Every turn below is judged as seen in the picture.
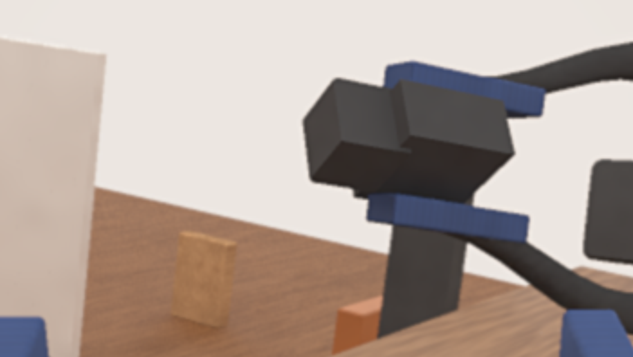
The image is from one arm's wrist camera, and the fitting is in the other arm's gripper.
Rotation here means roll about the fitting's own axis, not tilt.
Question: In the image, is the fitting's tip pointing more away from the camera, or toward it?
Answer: toward

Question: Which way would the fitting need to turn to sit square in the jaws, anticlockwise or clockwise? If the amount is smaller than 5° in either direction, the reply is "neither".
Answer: clockwise
